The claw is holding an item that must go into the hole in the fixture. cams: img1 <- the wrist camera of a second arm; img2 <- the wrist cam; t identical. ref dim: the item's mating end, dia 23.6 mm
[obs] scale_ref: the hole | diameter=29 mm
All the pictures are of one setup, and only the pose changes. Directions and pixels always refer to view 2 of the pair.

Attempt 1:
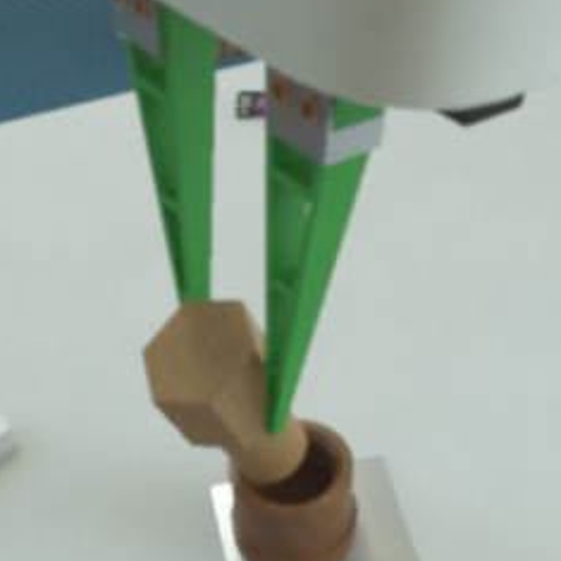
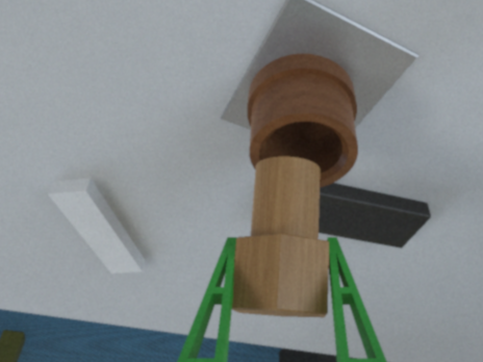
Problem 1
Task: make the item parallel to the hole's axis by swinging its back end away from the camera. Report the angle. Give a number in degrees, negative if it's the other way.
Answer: -21
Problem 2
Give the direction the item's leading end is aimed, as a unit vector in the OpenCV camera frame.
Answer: [0.05, -0.94, 0.34]

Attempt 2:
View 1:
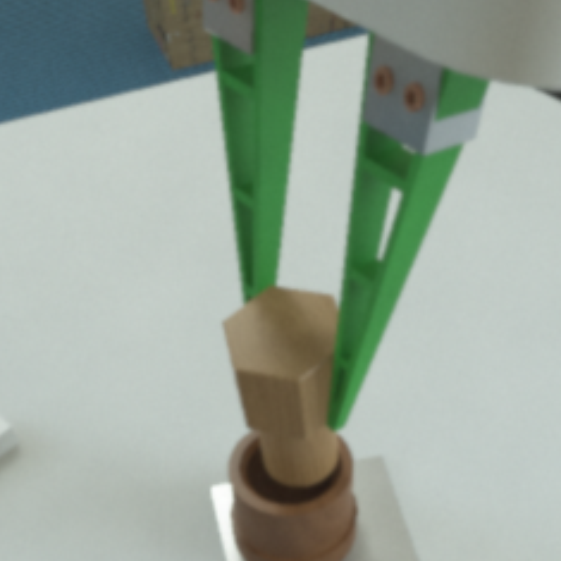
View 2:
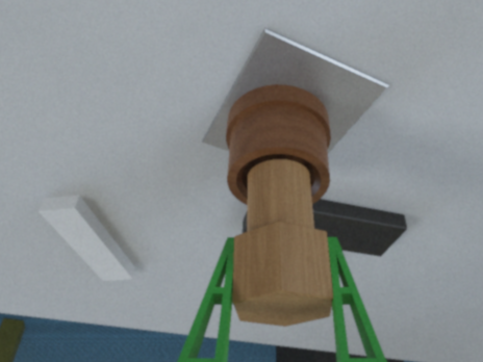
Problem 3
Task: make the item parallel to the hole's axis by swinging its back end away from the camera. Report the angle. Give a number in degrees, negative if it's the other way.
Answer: -5
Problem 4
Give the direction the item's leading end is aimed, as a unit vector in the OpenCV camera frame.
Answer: [-0.04, -0.82, 0.56]

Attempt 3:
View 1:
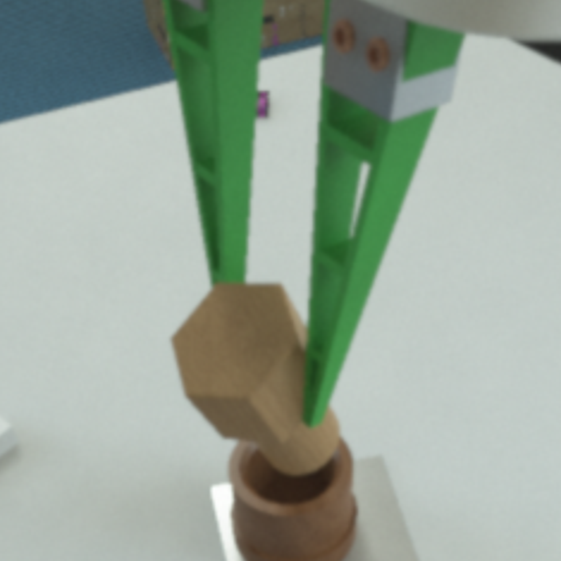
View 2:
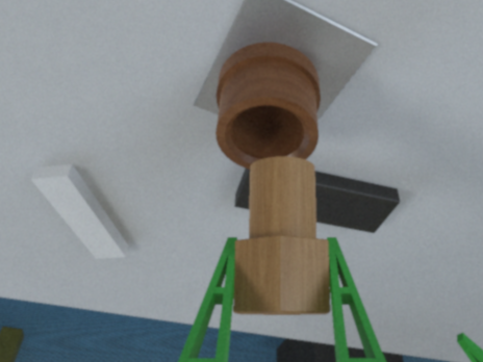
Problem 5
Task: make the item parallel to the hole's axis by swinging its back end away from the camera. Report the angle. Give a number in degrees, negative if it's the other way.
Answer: -23
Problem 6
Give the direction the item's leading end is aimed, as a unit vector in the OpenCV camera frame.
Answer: [0.00, -0.95, 0.31]

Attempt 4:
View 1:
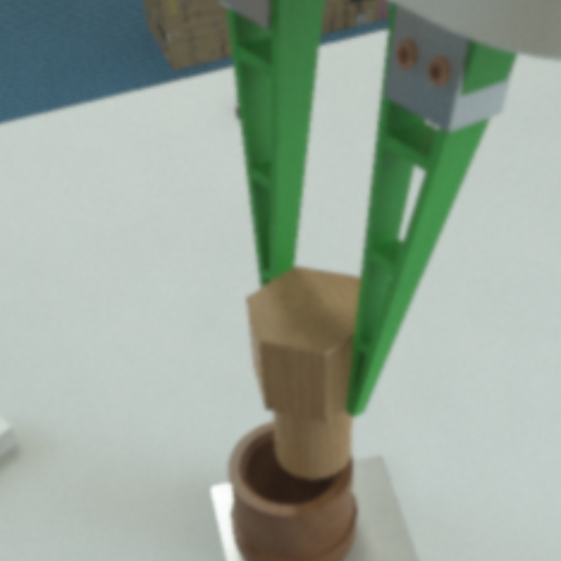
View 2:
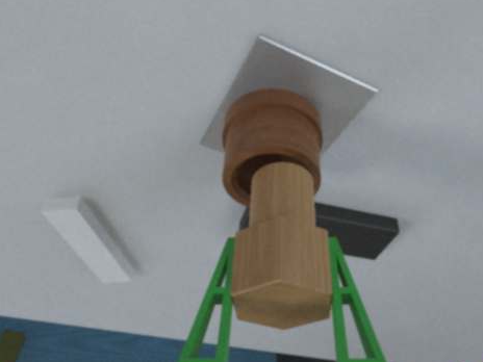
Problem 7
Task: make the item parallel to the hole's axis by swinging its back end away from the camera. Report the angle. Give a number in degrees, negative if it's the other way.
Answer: 0
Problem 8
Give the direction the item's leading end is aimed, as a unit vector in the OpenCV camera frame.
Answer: [0.00, -0.75, 0.66]

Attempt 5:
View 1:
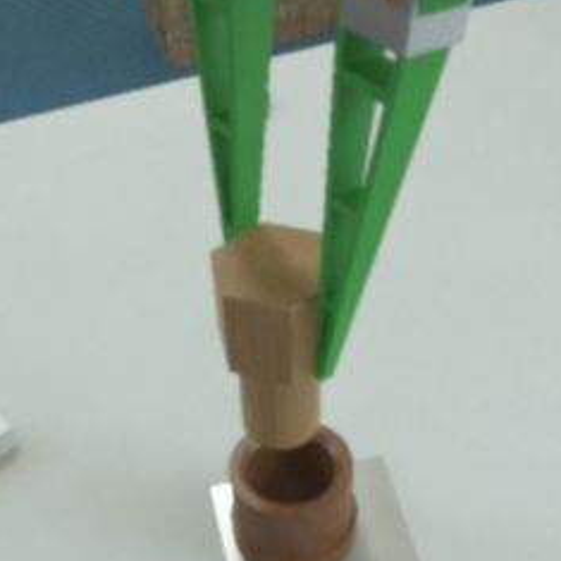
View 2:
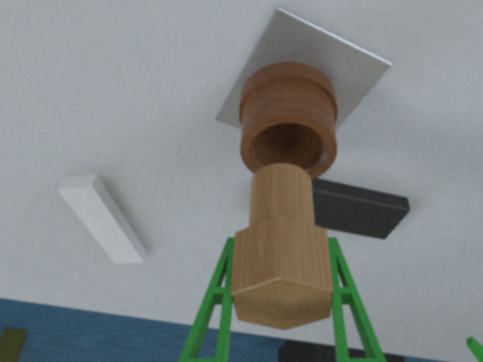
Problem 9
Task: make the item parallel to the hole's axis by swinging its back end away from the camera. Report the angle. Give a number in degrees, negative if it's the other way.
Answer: 2
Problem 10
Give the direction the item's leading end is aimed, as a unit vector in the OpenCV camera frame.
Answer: [-0.01, -0.73, 0.68]

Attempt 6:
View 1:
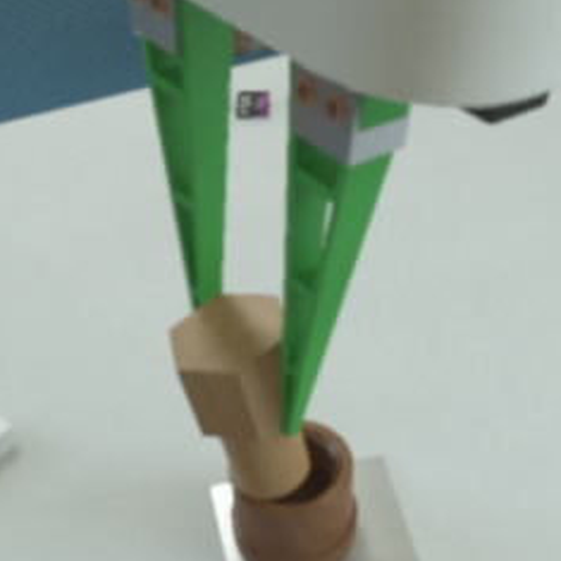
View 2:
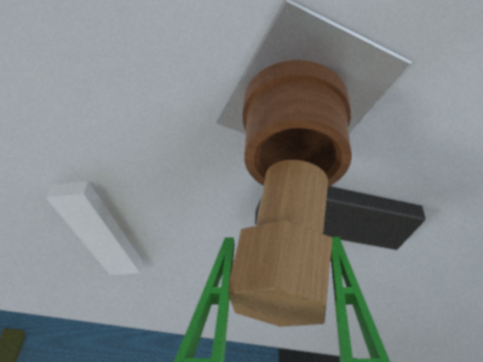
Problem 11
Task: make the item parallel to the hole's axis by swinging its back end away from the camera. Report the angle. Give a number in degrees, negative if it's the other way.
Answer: -5
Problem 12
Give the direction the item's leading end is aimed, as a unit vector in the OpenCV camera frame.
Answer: [0.14, -0.81, 0.57]
